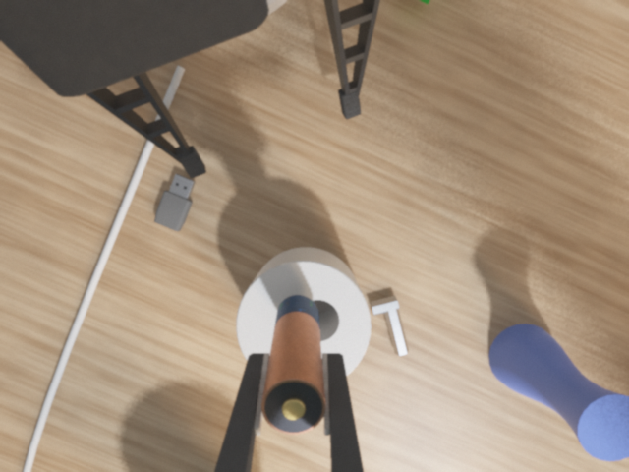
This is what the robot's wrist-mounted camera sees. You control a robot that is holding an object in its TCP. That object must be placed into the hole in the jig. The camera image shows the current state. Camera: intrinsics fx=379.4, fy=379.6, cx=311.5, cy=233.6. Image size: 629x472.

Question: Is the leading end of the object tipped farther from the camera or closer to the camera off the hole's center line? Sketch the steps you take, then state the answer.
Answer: If it were straight, the object would be seen about 18° from end-on
It's seen about 25° from end-on
Its back end leans 25 - 18 = 7° farther from the camera, so its leading end points closer to the camera
Answer: Closer
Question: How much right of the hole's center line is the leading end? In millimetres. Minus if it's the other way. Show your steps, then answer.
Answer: Leading end at [297, 314], hole at [317, 320]
Gap along the axis ≈ 7.4 mm
Pushed straight in, it lands at [298, 309]
Its miss has a component of 20.1 px left
Scale that way ≈ 1.91 px/mm
Offset = 20.1 / 1.91 = 10.5 mm
Answer: -10.5
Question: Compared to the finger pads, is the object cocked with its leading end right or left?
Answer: Left
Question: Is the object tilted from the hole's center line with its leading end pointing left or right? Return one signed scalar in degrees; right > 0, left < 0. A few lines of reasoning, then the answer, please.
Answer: Leading end at [297, 314]
50 mm back along its center line: [295, 371]
If it were straight, that would be at [291, 356]
The difference has a component of 4.6 px right
At about 2.68 px/mm, that's 4.6 / 2.68 = 1.7 mm
Its back end leans asin(1.7 / 50) = 2° that way, so its leading end points left
Answer: -2
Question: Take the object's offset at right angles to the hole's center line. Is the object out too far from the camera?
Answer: No
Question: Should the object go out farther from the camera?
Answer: Yes
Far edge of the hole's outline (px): [316, 341]
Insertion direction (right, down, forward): [0.01, -0.11, 0.99]
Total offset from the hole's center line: 11.8 mm
